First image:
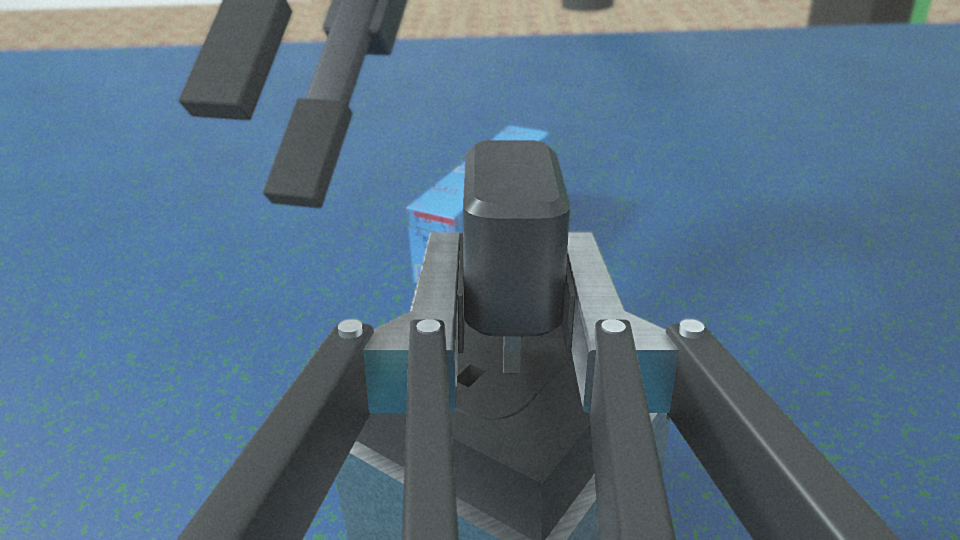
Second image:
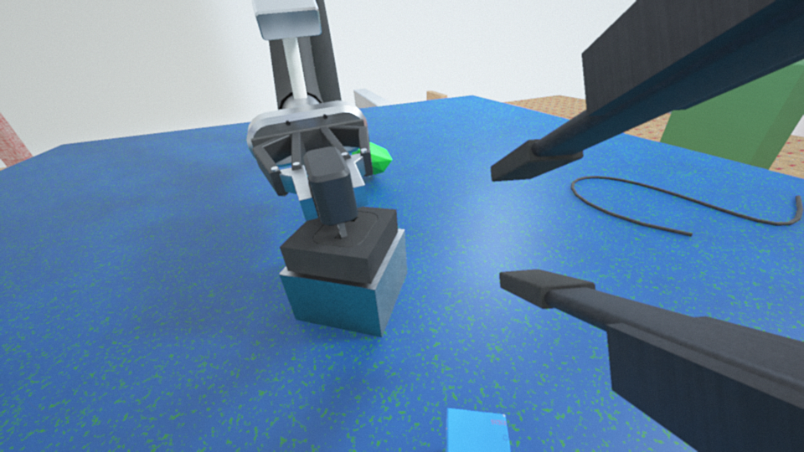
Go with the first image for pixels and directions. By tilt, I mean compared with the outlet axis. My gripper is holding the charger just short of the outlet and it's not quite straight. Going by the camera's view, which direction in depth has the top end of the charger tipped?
Away from the camera

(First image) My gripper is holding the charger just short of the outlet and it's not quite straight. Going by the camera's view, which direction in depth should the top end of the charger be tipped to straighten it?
Toward the camera

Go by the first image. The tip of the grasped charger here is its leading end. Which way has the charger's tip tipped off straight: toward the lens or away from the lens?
Toward the lens, by 4°.

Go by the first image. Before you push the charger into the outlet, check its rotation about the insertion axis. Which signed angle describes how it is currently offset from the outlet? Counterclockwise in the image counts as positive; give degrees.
+36°

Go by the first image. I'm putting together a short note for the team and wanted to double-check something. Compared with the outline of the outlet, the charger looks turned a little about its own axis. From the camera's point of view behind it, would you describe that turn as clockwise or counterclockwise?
Counterclockwise

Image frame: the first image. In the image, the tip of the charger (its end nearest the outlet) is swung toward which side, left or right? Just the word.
left

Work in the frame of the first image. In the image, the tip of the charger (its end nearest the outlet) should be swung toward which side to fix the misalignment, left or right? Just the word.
right

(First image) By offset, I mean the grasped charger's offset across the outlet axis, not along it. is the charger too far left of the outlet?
no

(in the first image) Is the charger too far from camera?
Yes
